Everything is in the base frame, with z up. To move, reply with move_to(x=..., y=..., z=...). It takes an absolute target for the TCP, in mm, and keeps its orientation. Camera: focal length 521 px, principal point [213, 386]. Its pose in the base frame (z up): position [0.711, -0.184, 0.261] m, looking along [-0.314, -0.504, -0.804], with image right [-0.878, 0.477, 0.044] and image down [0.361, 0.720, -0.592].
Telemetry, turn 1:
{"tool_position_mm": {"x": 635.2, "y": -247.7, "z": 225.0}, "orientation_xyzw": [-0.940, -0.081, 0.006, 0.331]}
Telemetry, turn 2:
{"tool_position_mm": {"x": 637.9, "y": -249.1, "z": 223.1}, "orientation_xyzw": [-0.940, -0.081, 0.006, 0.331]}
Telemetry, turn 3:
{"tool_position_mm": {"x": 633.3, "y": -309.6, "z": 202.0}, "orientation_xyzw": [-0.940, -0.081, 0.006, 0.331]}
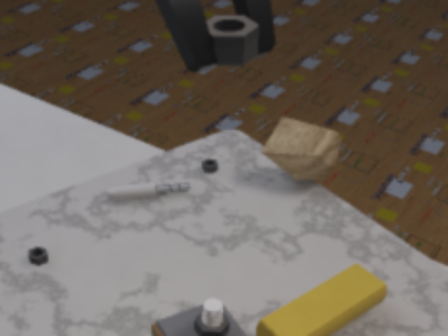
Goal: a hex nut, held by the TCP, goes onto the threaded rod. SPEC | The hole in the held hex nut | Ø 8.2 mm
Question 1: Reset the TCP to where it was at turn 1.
move_to(x=635.2, y=-247.7, z=225.0)
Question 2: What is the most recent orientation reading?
[-0.940, -0.081, 0.006, 0.331]
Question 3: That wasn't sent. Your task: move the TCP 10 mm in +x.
move_to(x=643.3, y=-309.6, z=202.0)
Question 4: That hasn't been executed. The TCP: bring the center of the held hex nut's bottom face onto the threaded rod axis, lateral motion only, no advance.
move_to(x=633.4, y=-309.6, z=202.0)
